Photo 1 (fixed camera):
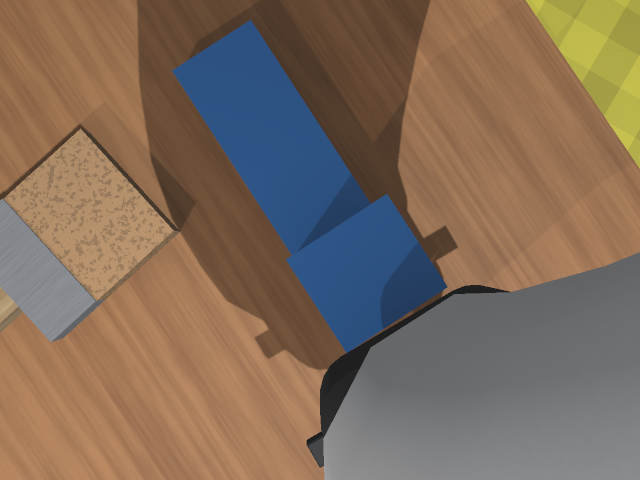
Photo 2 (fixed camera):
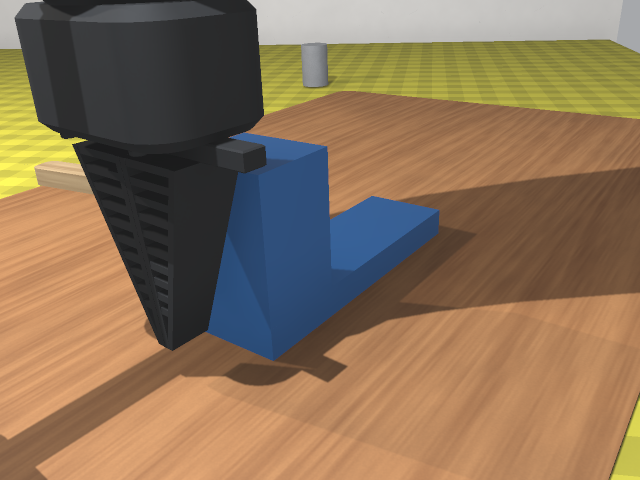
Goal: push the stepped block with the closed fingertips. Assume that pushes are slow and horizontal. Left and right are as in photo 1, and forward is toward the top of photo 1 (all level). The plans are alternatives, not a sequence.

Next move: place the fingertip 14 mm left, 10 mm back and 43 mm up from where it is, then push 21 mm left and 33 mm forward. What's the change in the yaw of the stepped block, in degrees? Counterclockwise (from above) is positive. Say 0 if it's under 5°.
-9

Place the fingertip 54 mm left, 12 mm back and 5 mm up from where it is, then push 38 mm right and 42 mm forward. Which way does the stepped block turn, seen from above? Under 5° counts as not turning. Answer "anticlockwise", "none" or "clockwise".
anticlockwise
